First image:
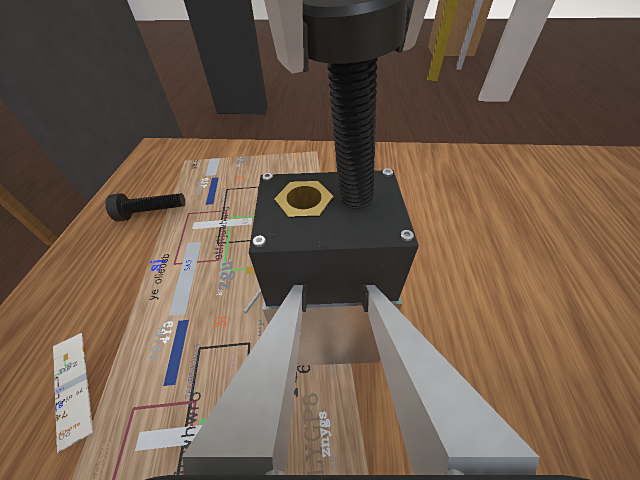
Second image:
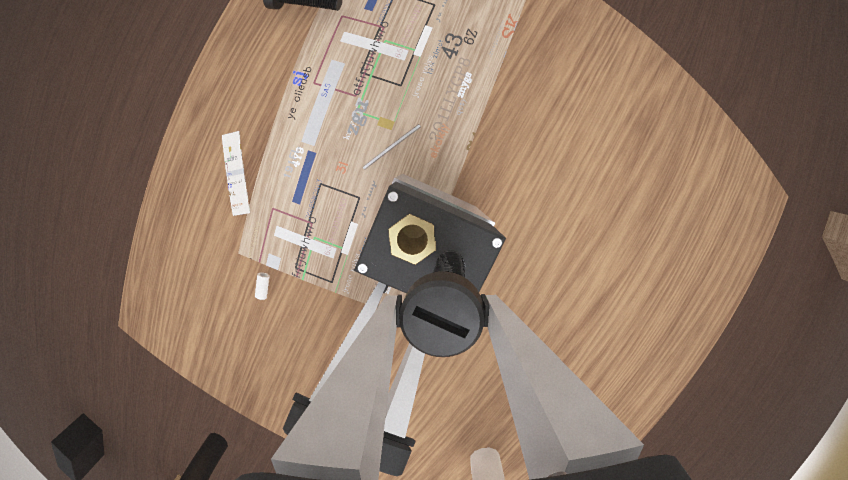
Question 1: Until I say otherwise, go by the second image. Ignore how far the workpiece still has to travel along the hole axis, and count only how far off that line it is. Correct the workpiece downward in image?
No

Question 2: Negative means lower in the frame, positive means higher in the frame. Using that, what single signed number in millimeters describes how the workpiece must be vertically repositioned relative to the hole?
+16.5 mm

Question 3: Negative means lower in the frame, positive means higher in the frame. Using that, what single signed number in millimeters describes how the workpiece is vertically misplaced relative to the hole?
-16.5 mm

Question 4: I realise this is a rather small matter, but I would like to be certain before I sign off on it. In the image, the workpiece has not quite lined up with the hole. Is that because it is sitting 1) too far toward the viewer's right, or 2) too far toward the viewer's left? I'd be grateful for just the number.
1

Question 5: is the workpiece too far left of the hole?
no

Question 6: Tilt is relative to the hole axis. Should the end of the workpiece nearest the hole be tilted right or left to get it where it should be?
left

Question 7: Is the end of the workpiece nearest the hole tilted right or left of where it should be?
right
